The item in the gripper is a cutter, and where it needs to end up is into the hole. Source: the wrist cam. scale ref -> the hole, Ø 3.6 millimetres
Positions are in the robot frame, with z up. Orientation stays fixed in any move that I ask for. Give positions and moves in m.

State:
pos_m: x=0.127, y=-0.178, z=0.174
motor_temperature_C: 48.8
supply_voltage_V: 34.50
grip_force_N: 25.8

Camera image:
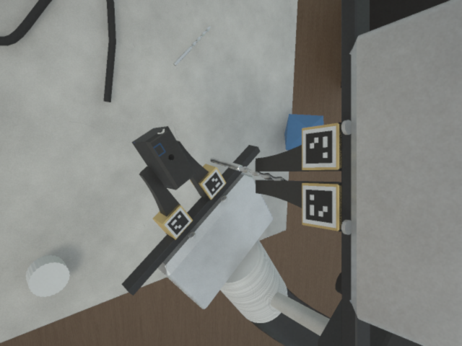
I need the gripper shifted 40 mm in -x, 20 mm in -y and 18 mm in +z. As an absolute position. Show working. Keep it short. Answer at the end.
Now at x=0.127, y=-0.178, z=0.174
Move by x=-0.040, y=-0.020, z=0.018
x: 0.127 - 0.040 = 0.087
y: -0.178 - 0.020 = -0.198
z: 0.174 + 0.018 = 0.192
So: x=0.087, y=-0.198, z=0.192
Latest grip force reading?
25.8 N
